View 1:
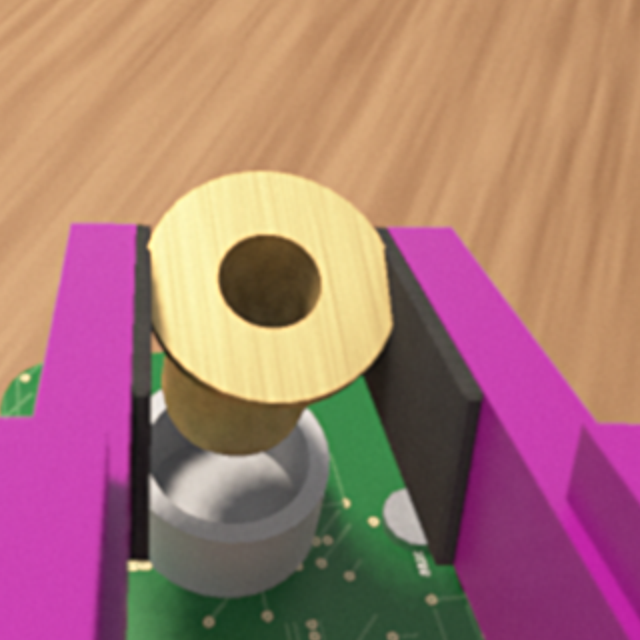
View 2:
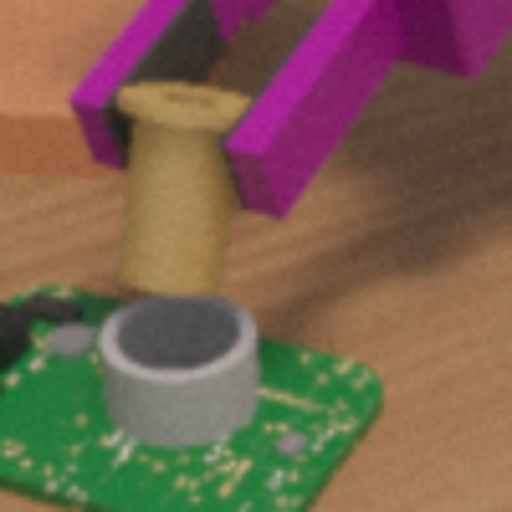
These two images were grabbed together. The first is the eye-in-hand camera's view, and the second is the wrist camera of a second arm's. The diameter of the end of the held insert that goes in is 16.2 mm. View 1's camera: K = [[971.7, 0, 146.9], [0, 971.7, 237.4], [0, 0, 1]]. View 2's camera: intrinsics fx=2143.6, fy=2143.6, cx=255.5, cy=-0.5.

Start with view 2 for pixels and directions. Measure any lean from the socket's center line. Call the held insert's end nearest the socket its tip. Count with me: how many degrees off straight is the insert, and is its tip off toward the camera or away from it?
17 degrees, toward the camera.
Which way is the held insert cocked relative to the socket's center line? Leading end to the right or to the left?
left
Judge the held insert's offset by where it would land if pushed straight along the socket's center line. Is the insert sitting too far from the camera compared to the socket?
No
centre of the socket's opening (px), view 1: [227, 451]
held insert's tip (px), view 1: [233, 385]
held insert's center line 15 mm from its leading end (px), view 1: [250, 335]
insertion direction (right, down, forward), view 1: [-0.01, 0.74, 0.67]
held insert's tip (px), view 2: [169, 279]
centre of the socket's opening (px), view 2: [177, 335]
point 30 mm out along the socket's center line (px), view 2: [165, 166]
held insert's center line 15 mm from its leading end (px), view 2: [181, 183]
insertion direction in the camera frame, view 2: [0.05, 0.90, 0.43]
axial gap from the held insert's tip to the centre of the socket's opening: 10.8 mm
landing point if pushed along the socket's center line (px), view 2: [173, 338]
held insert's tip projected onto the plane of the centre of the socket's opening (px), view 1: [227, 443]
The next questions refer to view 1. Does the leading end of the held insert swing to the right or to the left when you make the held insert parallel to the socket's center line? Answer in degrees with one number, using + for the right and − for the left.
4
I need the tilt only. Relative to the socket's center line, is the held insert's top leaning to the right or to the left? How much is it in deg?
4° right
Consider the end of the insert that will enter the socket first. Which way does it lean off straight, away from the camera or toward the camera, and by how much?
Away from the camera, 20°
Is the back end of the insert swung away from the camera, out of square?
No
